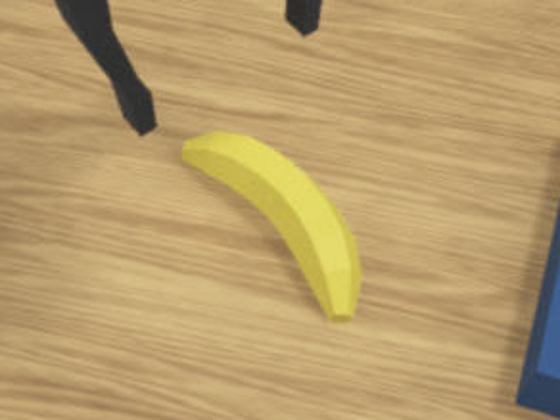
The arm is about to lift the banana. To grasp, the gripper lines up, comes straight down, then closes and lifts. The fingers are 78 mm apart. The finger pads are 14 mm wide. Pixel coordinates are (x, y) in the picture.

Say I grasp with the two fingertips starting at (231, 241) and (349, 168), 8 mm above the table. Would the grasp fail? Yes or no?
No
